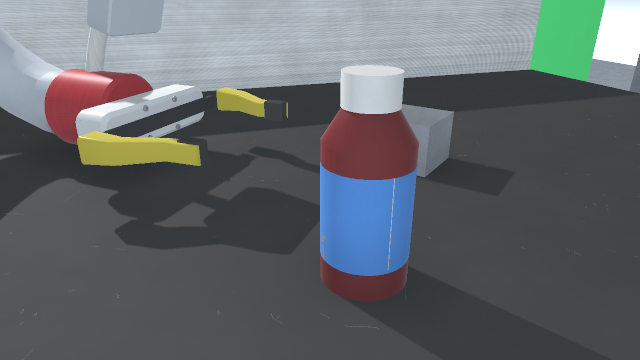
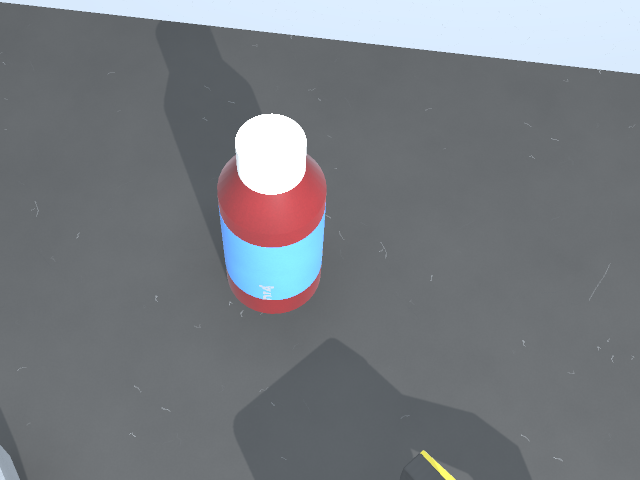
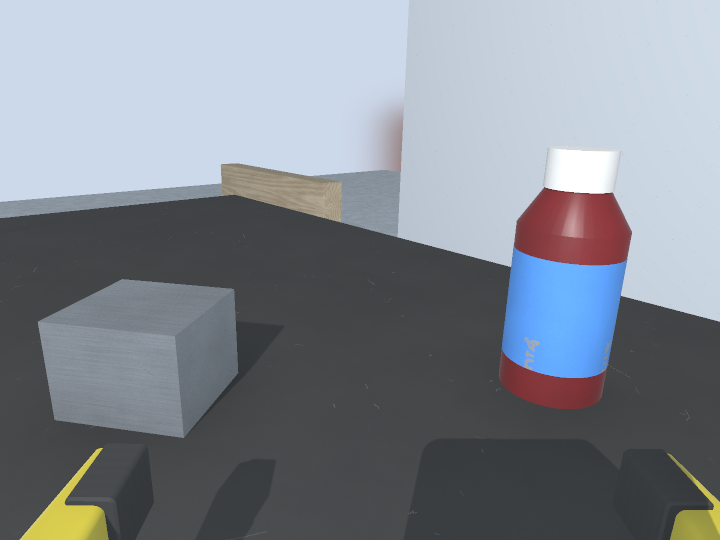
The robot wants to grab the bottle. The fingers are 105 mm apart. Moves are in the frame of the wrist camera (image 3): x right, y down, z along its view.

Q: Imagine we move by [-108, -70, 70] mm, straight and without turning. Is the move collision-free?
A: Yes

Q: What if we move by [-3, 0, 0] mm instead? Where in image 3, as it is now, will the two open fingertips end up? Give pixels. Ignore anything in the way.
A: [137, 474] and [602, 478]

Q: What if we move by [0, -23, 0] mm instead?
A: [151, 373] and [616, 379]

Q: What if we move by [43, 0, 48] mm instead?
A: [348, 414] and [677, 418]

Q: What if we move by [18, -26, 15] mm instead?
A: [245, 348] and [655, 354]

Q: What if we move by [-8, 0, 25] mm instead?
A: [159, 438] and [543, 442]

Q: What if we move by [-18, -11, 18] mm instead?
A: [108, 404] and [514, 408]
